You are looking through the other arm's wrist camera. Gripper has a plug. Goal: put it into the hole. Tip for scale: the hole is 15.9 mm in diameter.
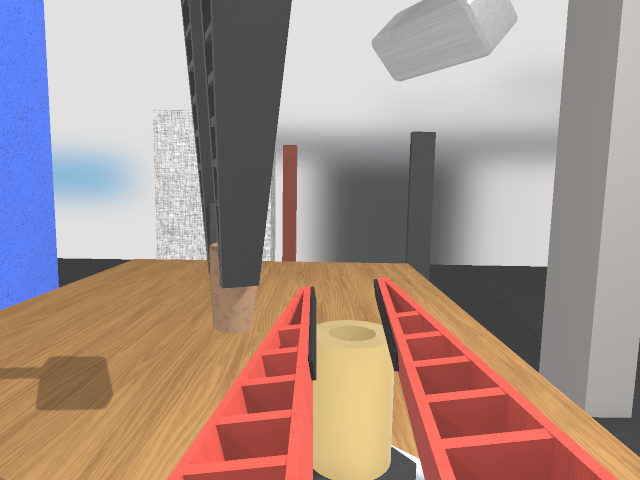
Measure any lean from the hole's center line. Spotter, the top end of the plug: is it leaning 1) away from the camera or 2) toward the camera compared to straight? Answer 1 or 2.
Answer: 2
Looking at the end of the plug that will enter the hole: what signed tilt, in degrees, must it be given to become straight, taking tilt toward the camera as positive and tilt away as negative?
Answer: 7.1°
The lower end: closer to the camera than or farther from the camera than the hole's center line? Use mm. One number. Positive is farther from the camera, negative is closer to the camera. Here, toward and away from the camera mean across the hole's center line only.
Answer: 3
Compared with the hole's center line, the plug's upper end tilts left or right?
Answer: right
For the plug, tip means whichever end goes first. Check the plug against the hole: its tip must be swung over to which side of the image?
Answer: Right
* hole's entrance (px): [352, 332]
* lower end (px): [233, 324]
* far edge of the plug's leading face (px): [235, 316]
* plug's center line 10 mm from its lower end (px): [233, 296]
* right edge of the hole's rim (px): [375, 332]
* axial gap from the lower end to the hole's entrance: 2 mm
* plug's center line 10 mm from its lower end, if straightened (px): [233, 295]
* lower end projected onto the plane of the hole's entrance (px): [233, 330]
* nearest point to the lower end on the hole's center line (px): [352, 326]
